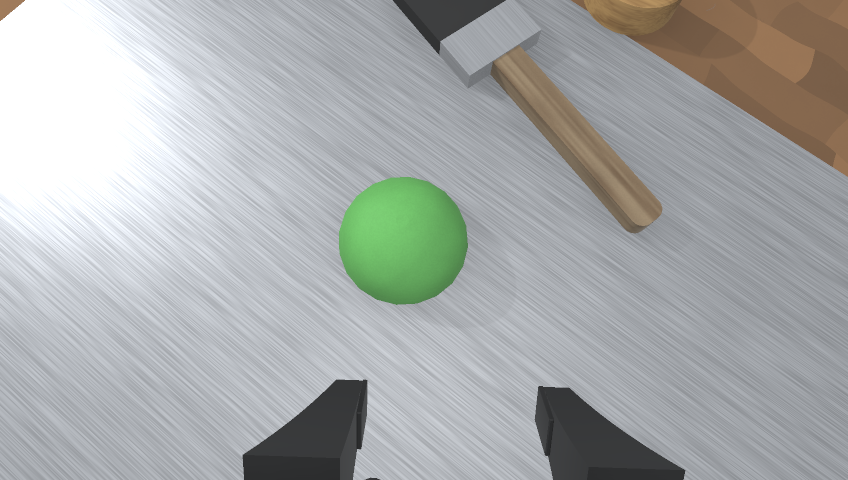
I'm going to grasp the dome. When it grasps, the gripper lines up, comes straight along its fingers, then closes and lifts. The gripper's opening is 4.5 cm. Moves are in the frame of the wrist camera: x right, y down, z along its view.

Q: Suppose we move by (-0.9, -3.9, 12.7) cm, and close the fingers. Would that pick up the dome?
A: No.

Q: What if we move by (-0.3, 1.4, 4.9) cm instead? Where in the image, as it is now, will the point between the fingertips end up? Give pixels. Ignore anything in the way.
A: (437, 402)

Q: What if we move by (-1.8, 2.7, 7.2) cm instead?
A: (395, 420)

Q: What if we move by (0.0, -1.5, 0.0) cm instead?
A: (451, 343)

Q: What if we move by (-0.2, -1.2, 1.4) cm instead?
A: (442, 345)
